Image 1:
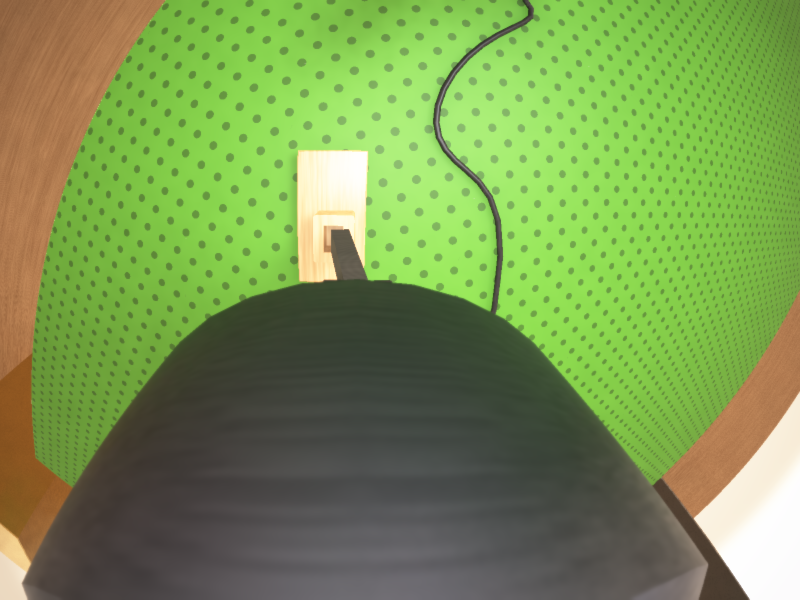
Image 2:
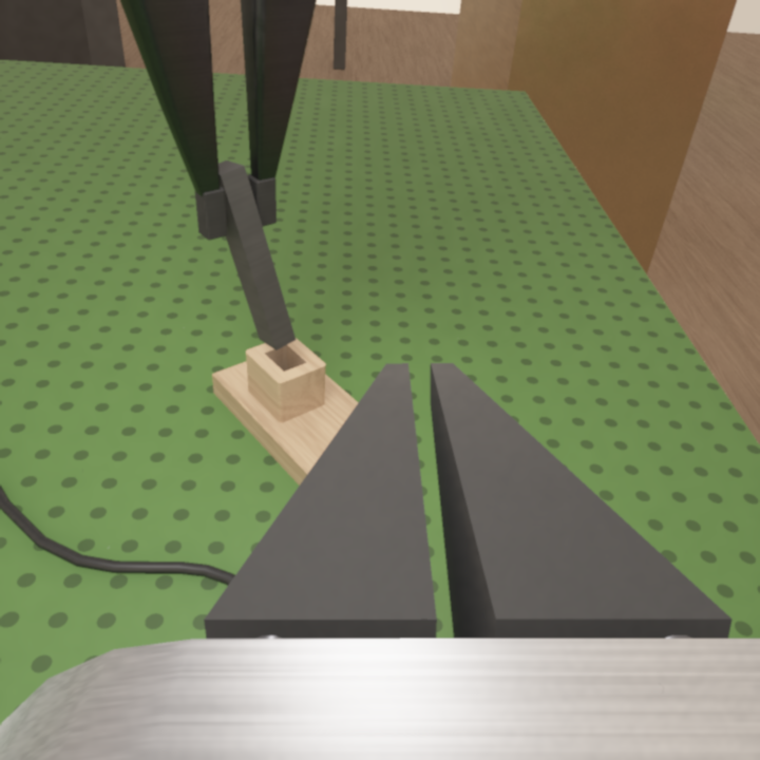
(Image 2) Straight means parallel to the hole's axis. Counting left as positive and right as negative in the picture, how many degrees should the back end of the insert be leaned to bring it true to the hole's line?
-14°
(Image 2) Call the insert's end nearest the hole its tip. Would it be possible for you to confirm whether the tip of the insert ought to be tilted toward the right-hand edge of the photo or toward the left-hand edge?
It ought to be tilted toward the left-hand edge.
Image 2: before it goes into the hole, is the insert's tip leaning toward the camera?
yes
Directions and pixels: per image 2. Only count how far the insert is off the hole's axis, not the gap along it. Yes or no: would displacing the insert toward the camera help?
No
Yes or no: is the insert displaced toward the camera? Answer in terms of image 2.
Yes
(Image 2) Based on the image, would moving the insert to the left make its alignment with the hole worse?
Yes
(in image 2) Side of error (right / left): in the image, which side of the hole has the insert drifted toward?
Left
